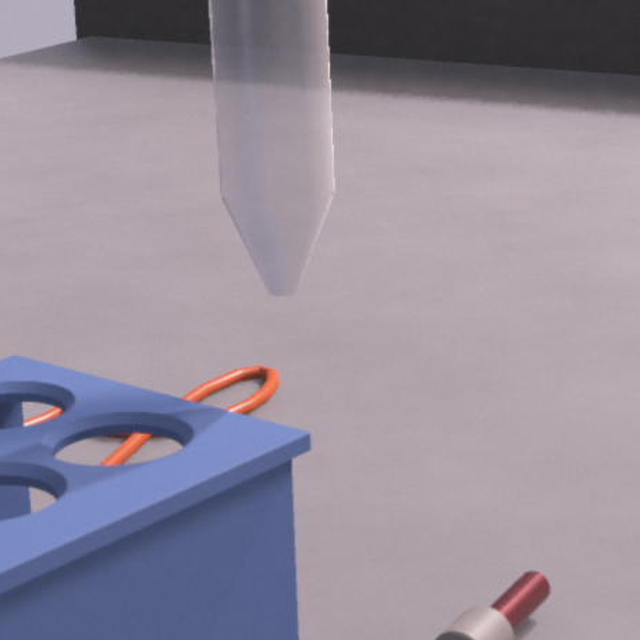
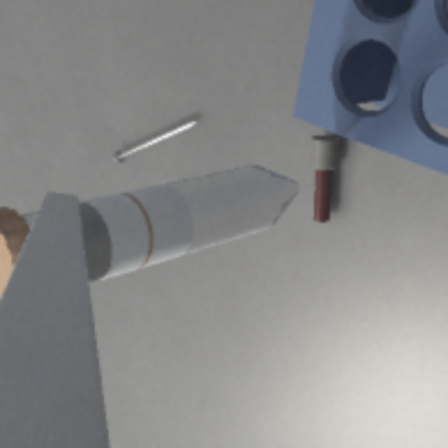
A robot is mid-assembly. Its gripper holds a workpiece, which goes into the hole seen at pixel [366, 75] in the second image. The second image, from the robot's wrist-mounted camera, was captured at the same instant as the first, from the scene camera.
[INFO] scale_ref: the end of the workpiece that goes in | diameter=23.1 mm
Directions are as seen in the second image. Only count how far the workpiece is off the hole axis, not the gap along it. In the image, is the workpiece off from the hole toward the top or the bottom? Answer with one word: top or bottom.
bottom
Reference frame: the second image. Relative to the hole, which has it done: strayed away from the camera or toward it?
away
